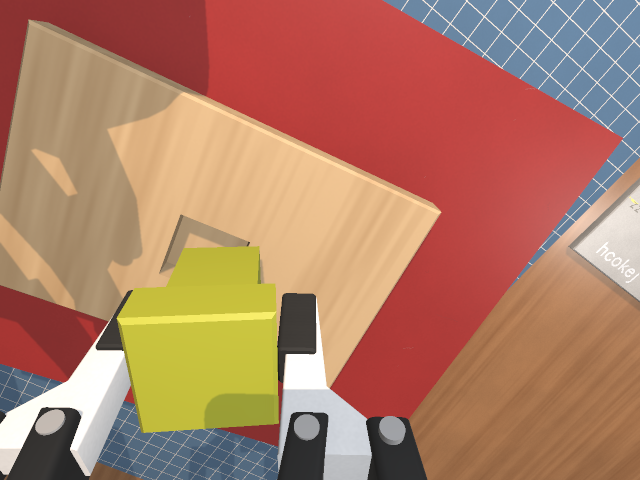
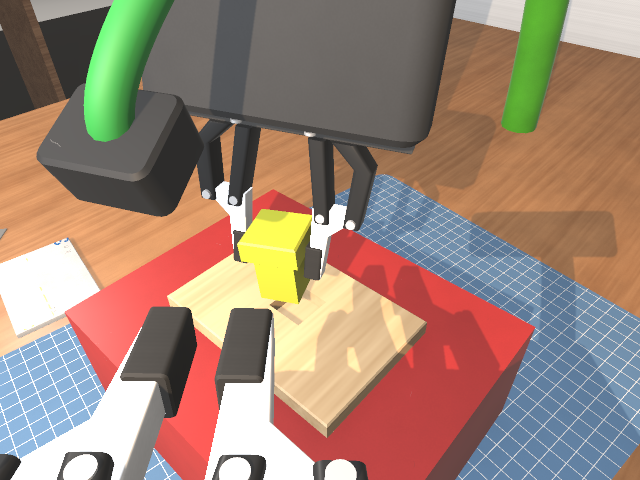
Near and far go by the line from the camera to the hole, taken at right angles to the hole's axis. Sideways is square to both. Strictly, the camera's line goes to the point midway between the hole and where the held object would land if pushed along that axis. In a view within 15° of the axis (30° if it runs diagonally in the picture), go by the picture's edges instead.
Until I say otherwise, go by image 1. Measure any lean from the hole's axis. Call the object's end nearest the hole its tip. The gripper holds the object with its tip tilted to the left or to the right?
The tip is tilted to the left.
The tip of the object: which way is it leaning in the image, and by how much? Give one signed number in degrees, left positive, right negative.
3°
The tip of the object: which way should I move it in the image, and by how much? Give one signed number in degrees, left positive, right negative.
-3°
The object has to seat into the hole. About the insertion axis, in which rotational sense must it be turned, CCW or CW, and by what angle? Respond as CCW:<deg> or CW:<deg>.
CW:24
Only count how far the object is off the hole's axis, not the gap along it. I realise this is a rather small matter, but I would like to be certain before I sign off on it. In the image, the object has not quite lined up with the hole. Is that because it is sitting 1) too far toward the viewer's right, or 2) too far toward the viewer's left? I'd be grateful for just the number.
1
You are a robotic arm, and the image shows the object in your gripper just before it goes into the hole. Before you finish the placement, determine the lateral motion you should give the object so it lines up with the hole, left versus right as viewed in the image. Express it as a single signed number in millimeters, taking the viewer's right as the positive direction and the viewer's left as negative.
-8 mm
